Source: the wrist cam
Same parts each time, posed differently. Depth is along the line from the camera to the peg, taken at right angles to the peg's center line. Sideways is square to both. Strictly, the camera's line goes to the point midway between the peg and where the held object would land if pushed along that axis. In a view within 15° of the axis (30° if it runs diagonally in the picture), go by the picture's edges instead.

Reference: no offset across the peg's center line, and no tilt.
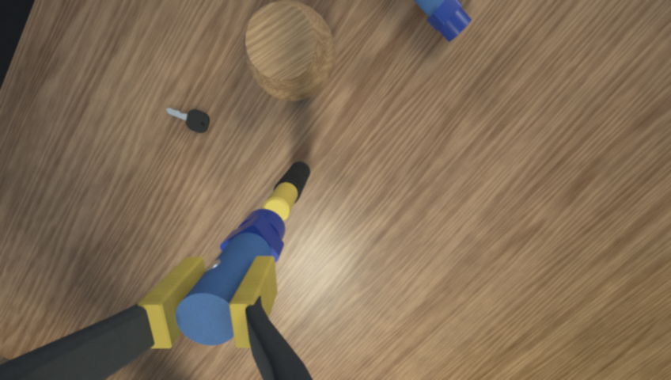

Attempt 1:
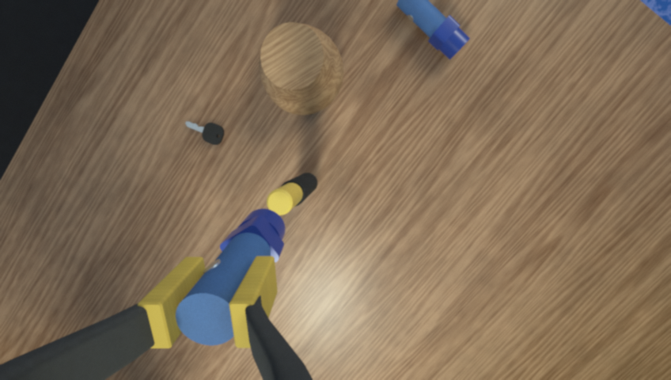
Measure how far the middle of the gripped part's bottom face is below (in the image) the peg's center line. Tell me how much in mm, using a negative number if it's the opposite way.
9
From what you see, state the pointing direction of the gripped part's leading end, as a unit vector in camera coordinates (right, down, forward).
[0.02, -0.28, 0.96]
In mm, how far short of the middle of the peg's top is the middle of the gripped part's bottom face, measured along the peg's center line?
31 mm

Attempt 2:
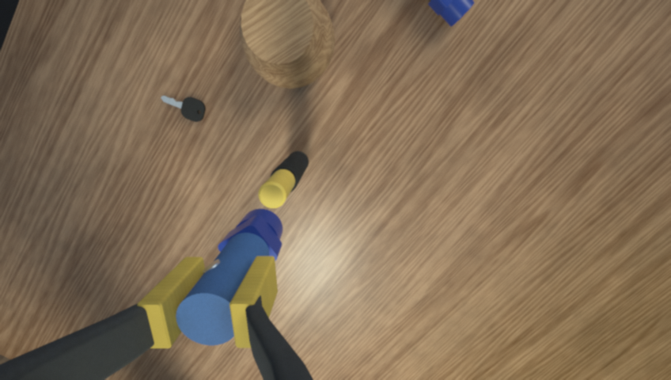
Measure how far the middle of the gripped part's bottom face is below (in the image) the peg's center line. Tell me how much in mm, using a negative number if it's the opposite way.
12
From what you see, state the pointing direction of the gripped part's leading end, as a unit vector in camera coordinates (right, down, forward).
[-0.01, -0.28, 0.96]
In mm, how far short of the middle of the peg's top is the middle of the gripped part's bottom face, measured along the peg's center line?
24 mm

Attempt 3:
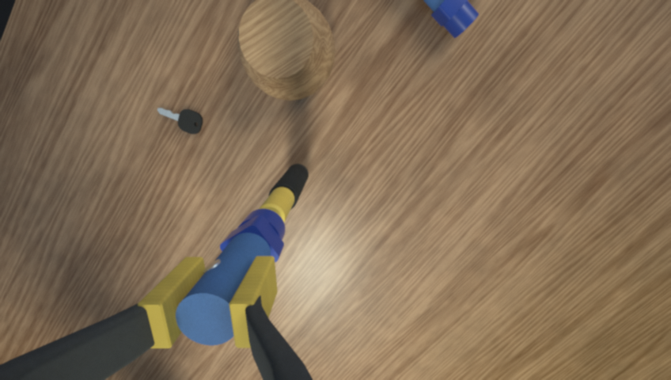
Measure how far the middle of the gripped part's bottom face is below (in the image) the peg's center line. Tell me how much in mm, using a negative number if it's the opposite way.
0
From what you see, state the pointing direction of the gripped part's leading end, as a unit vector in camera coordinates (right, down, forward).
[0.02, -0.28, 0.96]
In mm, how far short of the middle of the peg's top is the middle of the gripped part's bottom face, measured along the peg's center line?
14 mm

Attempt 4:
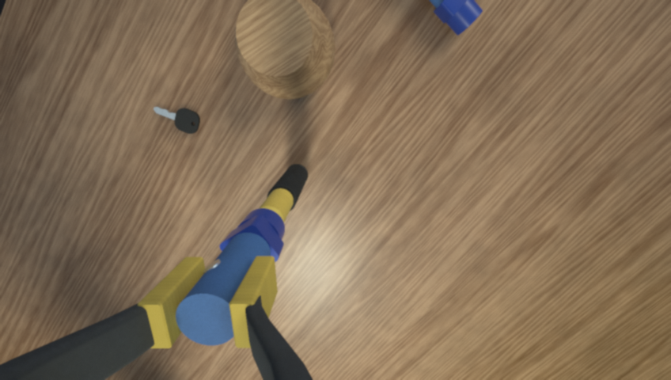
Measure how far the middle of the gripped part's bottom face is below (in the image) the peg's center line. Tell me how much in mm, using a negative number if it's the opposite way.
0
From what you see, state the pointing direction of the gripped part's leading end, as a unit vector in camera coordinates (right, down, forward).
[0.01, -0.29, 0.96]
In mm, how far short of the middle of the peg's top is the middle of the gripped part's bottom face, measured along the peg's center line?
9 mm

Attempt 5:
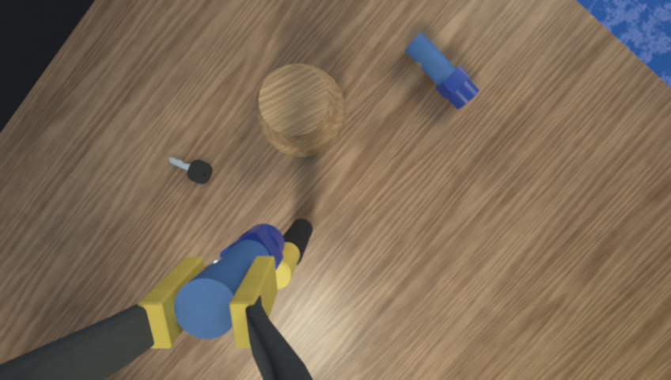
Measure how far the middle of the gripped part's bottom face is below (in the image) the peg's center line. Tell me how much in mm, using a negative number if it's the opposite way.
-19
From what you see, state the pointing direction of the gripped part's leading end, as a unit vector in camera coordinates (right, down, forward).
[0.01, -0.10, 1.00]
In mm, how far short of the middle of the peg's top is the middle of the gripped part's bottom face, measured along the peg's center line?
1 mm

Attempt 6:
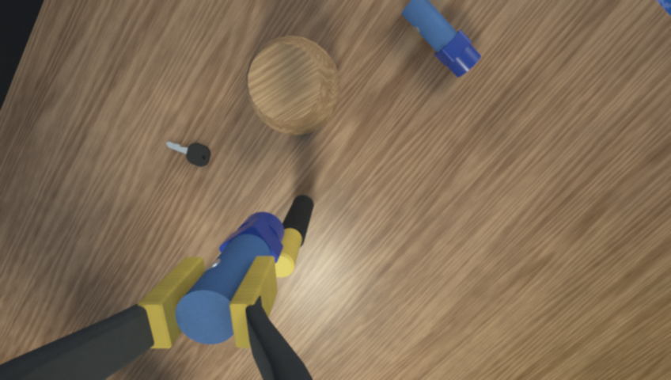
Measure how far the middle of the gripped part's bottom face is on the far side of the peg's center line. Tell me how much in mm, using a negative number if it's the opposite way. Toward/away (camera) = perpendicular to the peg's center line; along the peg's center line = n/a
-24
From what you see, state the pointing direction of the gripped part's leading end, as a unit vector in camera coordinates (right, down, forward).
[0.01, -0.24, 0.97]
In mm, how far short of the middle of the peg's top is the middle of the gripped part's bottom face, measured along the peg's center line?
11 mm

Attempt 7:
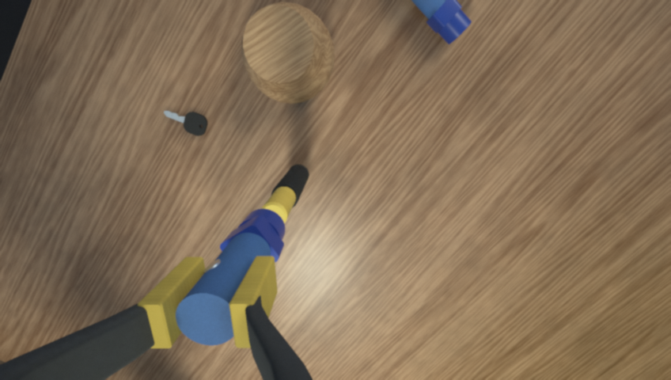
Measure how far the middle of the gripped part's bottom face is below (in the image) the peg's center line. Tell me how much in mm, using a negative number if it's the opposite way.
-2
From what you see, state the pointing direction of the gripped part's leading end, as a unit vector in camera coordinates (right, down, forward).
[0.02, -0.28, 0.96]
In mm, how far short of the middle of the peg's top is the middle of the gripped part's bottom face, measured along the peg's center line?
25 mm
